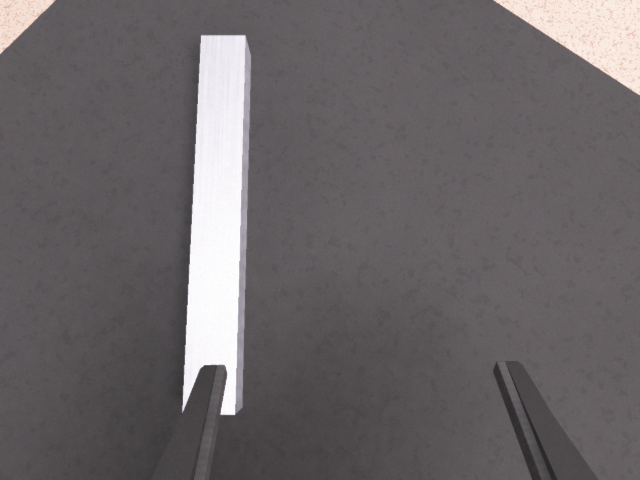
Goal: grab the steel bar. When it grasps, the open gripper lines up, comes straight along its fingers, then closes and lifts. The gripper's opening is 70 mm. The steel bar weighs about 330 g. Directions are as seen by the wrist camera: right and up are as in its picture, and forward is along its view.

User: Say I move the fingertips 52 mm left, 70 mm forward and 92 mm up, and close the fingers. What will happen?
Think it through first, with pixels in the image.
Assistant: Open fingertips: [137, 101] and [304, 99]
Their height above the table: 11 mm
Way in: clear.
The fingers overlap it by 9 mm from their tips.
Width at the pads: 18 mm
Once gripped, the pads press on it head-on.
Weight: about 330 g
Center of mass: [220, 213]
The pads can hold that.
Answer: It's held firmly, and lifts cleanly.
